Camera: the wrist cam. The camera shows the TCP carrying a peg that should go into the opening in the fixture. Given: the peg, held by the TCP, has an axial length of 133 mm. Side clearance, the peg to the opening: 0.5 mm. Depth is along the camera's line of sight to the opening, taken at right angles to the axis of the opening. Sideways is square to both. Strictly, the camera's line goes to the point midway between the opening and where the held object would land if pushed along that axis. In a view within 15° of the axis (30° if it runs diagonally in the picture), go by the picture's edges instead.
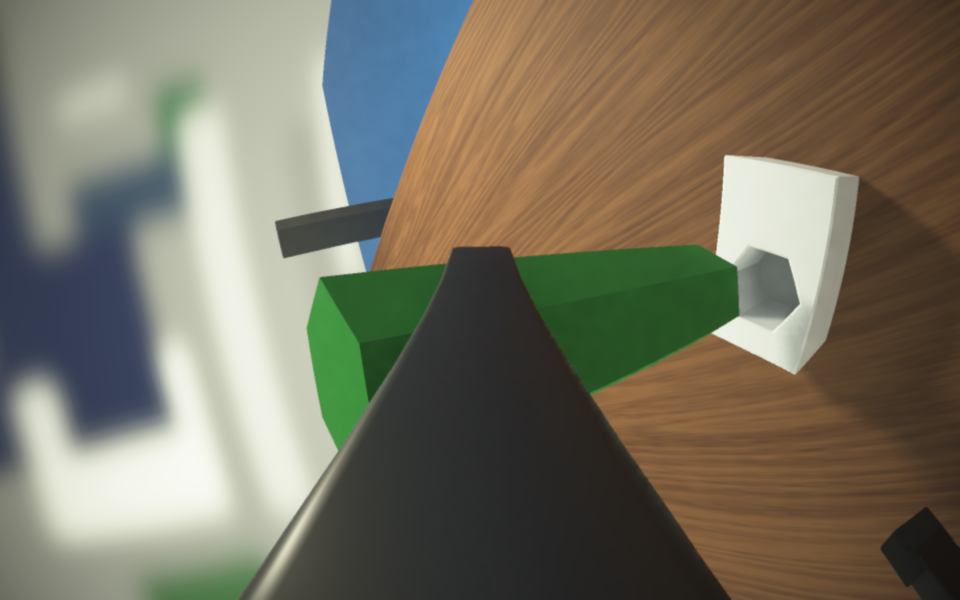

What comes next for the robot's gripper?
Swing the peg's rear end 12.3° away from the camera, pivoting on its tip. Turn it 12.2° counterclockwise, as seen from its rear end. Shift the peg 9.7 mm down in the image and 9.1 mm towards the camera. Then slide it straight in.
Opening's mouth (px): (761, 289)
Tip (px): (701, 291)
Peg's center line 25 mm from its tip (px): (672, 300)
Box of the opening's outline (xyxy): [727, 248, 798, 330]
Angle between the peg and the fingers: 56.6°
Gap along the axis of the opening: 29.5 mm
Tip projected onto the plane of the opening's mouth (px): (736, 276)
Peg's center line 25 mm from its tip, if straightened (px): (662, 308)
